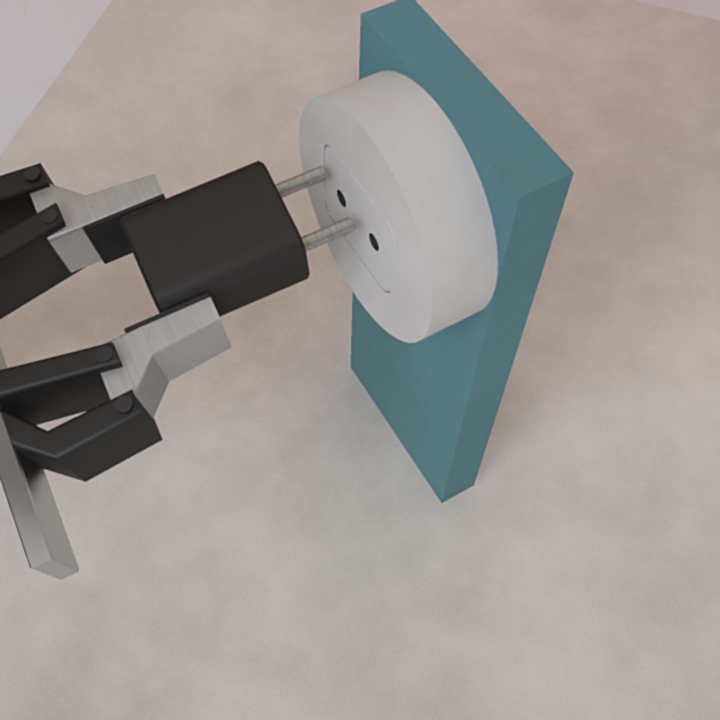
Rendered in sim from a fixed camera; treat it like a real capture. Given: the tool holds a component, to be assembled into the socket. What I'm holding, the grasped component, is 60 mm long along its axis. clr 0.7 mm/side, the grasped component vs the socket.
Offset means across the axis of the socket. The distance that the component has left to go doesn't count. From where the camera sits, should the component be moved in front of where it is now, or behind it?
behind

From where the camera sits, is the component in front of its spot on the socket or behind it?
in front

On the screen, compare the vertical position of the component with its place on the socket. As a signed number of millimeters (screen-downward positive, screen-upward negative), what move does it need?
+8.1 mm

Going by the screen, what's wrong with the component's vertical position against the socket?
It's high

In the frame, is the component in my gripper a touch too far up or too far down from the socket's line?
up

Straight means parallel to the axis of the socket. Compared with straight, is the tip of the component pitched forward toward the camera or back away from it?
The tip is pitched forward toward the camera.
